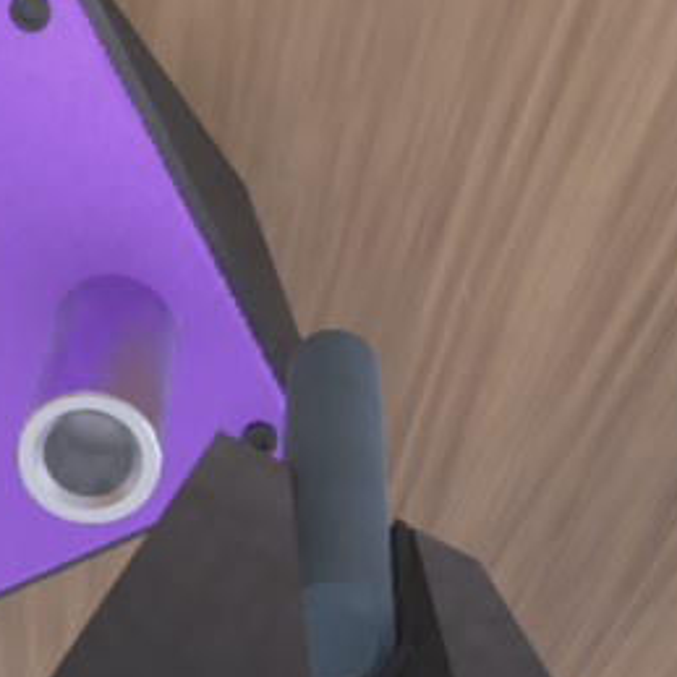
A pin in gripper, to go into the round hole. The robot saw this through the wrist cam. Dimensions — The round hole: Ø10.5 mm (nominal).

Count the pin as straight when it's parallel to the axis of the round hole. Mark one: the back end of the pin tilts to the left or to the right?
left
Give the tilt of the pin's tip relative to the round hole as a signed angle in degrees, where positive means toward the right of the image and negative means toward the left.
+1.8°
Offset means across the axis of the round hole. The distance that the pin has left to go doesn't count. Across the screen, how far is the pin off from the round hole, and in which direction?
25.4 mm to the right
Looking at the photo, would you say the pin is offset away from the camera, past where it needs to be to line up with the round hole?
No
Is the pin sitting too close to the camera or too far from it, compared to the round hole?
Too close
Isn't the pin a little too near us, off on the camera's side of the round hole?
Yes
